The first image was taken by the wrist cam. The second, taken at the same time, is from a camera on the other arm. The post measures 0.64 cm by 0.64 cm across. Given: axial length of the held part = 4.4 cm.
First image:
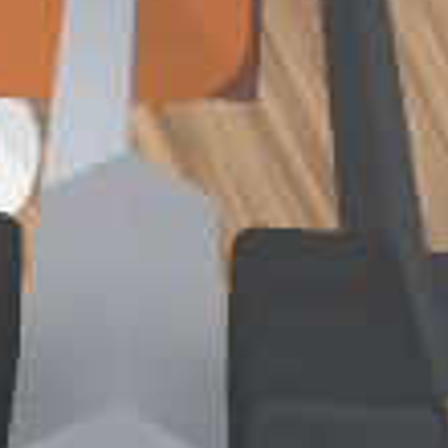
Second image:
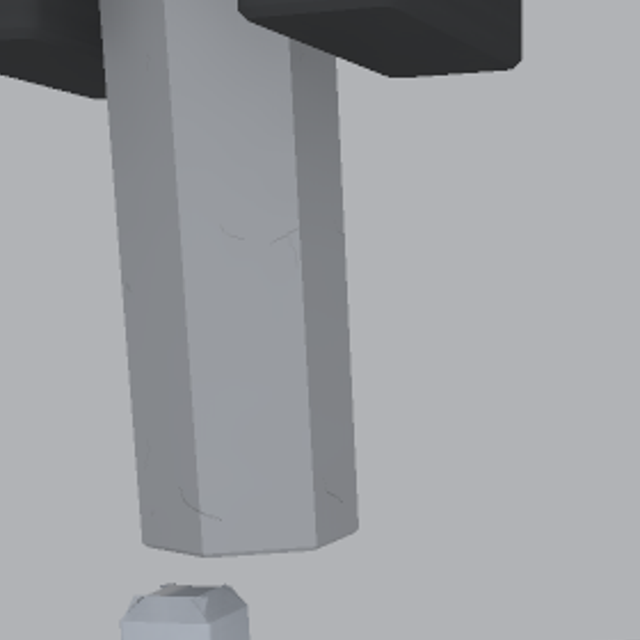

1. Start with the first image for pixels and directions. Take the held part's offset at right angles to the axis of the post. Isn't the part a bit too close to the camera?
Yes
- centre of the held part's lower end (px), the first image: (126, 241)
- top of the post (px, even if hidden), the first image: (79, 276)
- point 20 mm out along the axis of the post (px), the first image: (69, 389)
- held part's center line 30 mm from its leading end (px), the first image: (119, 418)
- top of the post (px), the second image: (183, 590)
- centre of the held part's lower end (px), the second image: (251, 540)
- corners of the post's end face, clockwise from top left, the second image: (128, 597), (164, 582), (236, 584), (202, 599)
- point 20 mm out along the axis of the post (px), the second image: (159, 268)
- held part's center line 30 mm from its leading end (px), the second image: (220, 49)
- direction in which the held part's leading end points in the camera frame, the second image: [0.04, 0.96, 0.26]
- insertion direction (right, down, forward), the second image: [0.04, 0.96, 0.26]
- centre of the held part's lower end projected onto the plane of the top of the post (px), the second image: (254, 580)
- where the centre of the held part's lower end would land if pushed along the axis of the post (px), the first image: (126, 227)
